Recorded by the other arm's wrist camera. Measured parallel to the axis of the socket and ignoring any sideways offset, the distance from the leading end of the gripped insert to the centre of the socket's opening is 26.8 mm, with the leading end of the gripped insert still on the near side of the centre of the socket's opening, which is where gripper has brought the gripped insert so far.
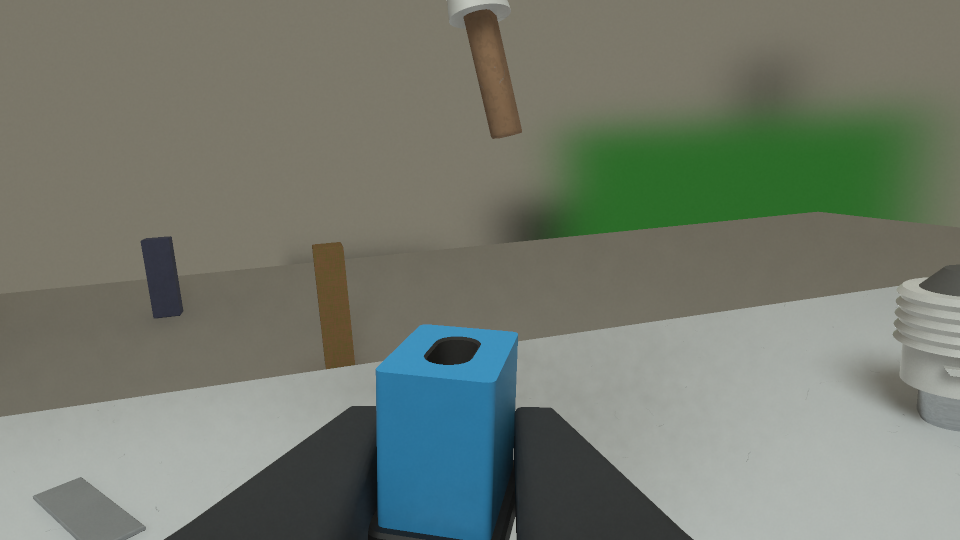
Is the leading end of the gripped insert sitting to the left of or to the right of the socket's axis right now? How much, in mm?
7 mm right

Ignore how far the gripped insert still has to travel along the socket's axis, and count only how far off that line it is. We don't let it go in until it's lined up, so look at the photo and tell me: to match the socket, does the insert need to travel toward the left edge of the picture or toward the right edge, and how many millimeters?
Toward the left edge, 7 mm

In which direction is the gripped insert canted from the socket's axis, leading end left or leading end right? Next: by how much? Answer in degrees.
14.9° right

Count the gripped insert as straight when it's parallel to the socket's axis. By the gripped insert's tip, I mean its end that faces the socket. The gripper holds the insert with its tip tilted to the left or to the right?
The tip is tilted to the right.

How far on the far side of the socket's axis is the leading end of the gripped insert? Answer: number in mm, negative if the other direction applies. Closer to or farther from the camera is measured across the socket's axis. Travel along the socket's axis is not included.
30

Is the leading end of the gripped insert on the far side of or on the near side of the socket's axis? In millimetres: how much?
30 mm to the far side

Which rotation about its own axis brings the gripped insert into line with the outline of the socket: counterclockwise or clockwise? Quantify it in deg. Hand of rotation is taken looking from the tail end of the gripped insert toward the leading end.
1.3° counterclockwise

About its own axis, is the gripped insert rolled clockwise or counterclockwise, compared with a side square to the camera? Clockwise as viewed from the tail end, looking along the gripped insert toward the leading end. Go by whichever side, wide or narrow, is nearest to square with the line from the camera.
Clockwise

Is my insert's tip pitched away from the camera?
No.

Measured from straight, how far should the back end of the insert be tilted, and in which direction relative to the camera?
2.8°, toward the camera

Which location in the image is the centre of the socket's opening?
(453, 349)

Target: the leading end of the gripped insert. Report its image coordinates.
(507, 135)

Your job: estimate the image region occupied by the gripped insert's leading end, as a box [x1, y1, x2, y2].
[492, 132, 521, 138]

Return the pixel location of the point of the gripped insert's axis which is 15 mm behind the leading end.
(486, 43)

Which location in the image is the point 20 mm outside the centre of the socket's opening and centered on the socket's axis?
(455, 192)

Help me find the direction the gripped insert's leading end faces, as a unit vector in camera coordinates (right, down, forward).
[0.23, 0.96, 0.17]

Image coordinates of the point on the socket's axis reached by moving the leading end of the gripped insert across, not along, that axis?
(456, 134)

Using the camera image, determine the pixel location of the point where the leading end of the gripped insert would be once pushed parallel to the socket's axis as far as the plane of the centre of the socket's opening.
(502, 292)
